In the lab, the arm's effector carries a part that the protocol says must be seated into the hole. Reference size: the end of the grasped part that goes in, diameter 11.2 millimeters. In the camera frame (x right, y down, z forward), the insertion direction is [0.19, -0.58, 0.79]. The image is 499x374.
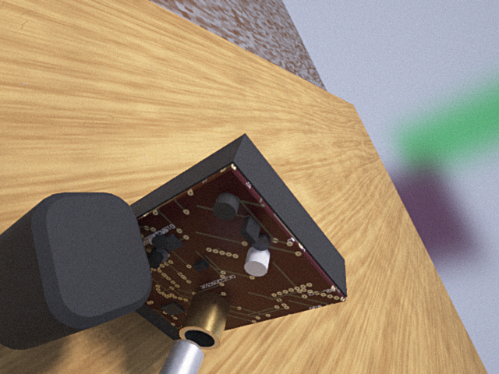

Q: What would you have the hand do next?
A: Tilt the part's back end 5 deg to the right, pivoting on its leading end. Move the part 2 mm to the right and 11 mm away from the viewer. Then slide it straight in.
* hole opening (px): (199, 338)
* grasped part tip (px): (190, 346)
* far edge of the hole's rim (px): (197, 345)
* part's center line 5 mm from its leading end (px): (183, 361)
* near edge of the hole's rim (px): (202, 331)
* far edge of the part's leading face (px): (188, 351)
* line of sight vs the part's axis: 65 deg
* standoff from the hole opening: 9 mm
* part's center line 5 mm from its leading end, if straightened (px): (184, 361)
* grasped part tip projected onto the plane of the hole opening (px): (198, 322)
